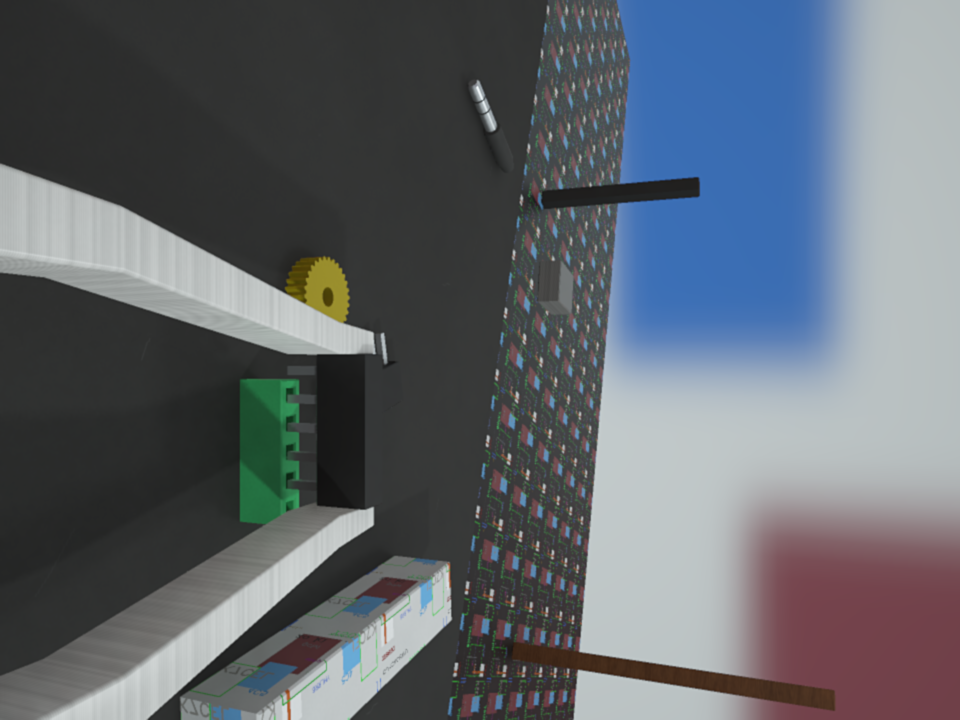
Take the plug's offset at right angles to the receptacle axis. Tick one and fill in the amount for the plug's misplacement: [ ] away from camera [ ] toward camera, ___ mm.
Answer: Toward camera, 1.4 mm
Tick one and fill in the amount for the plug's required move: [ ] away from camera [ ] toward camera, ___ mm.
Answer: Away from camera, 1.4 mm
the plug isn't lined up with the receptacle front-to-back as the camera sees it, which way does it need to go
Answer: back, away from the camera
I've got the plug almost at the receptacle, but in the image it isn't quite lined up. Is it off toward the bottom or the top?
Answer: top
